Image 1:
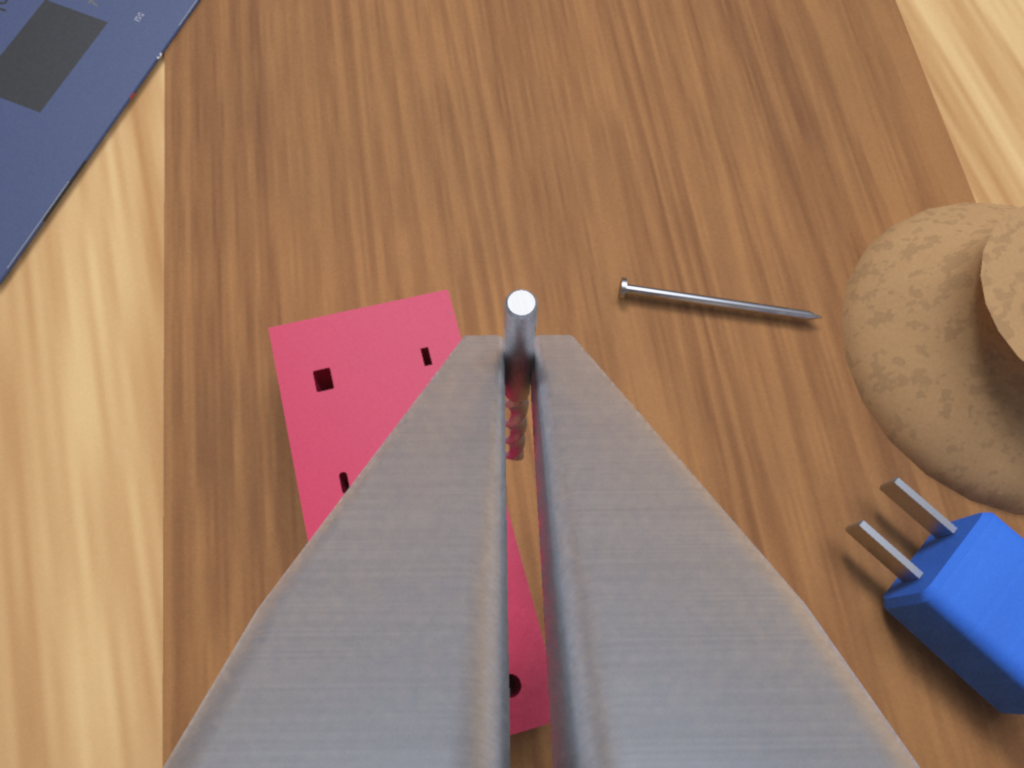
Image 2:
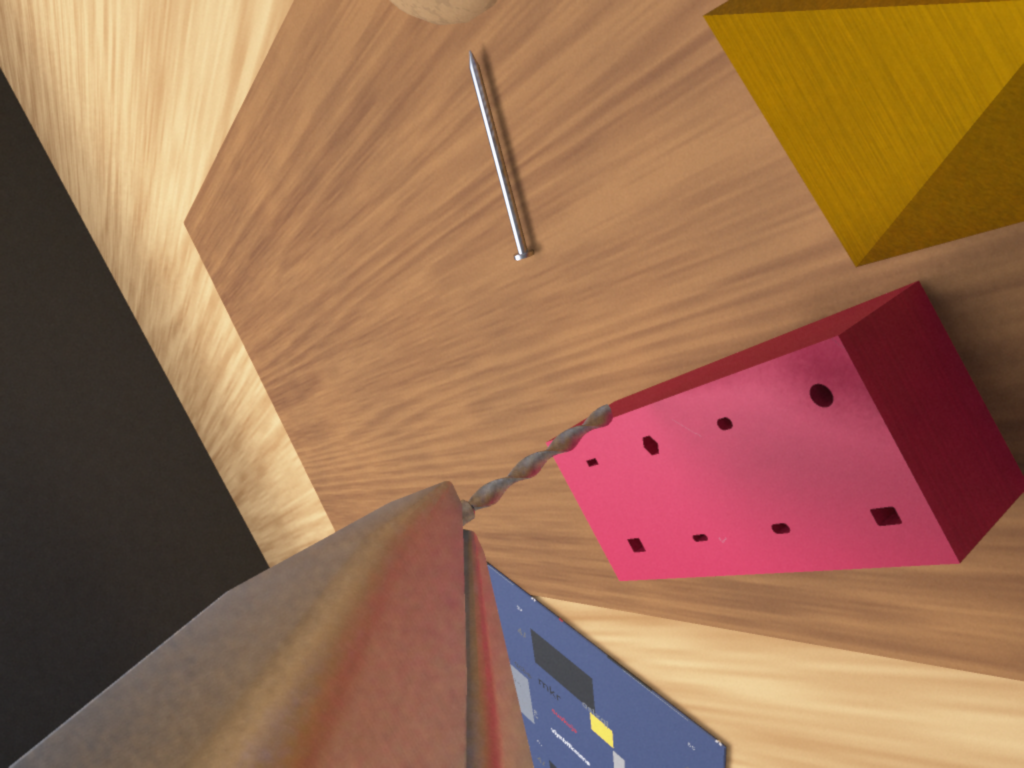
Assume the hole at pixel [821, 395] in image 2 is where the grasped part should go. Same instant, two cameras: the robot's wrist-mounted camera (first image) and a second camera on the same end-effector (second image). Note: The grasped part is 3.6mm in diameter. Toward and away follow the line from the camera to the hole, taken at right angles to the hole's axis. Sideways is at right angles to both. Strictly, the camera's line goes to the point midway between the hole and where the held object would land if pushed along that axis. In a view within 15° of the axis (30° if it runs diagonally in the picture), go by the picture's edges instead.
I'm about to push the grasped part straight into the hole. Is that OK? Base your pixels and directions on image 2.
No. Tilt the grasped part's rear end 2° up in the image, pivoting on its leading end. Move the grasped part 16.8 mm down in the image and 34.7 mm towards the camera. Then guide it straight in.
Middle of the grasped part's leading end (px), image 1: [513, 456]
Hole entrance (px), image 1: [510, 685]
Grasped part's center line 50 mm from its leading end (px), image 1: [519, 342]
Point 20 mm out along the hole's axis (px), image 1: [518, 687]
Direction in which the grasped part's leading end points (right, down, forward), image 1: [-0.01, 0.36, 0.93]
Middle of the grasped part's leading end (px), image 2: [609, 412]
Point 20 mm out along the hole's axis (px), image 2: [740, 455]
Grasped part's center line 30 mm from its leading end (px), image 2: [484, 497]
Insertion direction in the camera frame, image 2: [0.76, -0.40, 0.52]
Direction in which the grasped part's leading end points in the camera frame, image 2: [0.74, -0.45, 0.49]
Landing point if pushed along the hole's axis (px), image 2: [641, 393]
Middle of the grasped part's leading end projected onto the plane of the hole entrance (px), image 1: [510, 468]
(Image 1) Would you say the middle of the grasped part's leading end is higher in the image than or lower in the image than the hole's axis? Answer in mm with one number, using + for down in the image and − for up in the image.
-38.6
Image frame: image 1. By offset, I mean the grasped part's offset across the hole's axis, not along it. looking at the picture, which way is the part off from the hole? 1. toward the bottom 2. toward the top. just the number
2
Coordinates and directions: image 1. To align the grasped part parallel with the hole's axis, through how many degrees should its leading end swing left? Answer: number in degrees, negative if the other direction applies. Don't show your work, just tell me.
+3
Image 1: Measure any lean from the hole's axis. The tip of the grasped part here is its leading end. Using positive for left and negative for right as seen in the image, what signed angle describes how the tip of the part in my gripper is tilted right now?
-3°
